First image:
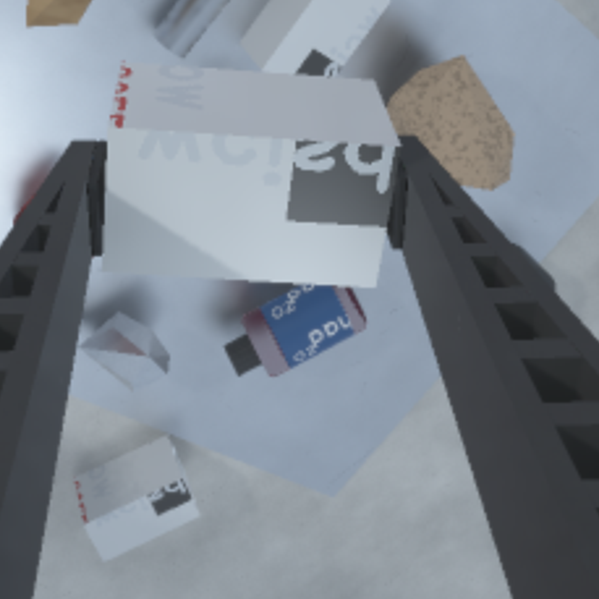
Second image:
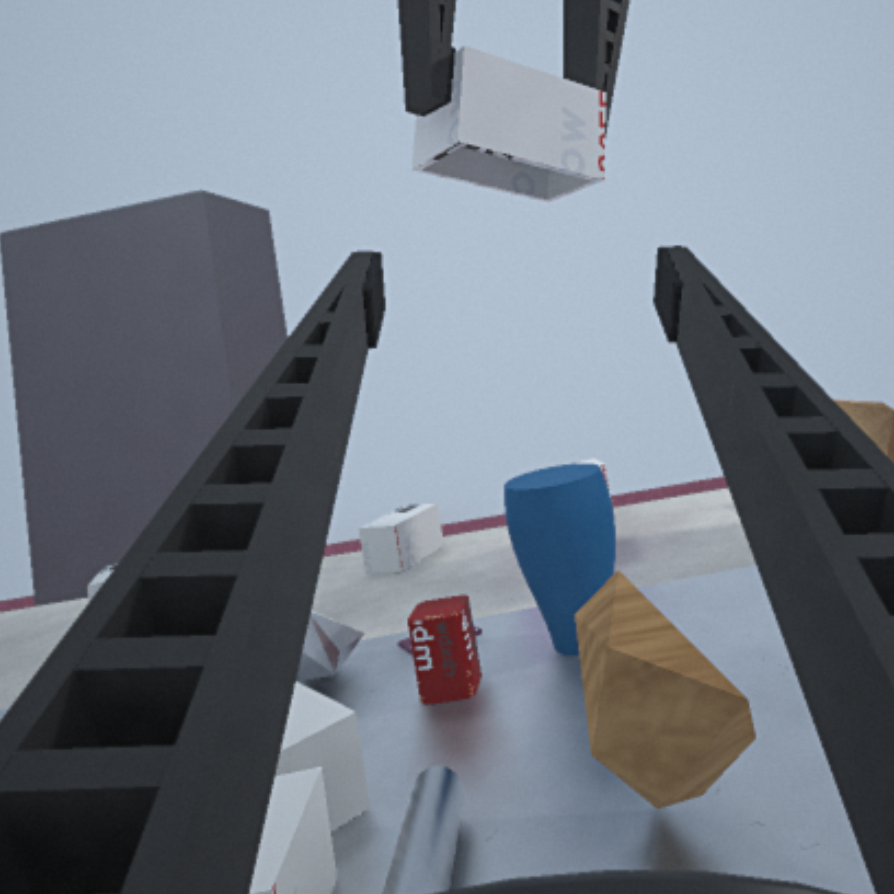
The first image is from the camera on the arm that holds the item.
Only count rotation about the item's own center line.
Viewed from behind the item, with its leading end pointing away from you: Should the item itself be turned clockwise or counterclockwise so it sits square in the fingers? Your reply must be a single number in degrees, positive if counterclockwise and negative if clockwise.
5

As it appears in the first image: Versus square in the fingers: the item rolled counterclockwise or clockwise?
Clockwise

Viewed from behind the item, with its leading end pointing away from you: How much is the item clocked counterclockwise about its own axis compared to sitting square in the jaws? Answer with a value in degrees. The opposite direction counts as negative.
-5

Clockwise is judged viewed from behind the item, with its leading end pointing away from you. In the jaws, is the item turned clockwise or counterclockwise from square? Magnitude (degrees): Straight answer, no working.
Clockwise, 5 deg
